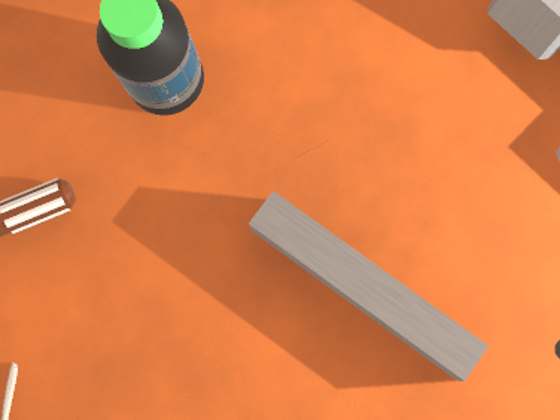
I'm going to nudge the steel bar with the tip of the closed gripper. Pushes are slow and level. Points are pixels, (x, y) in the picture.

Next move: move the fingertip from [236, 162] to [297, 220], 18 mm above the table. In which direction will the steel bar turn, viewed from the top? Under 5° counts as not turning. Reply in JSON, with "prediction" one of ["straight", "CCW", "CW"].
{"prediction": "straight"}
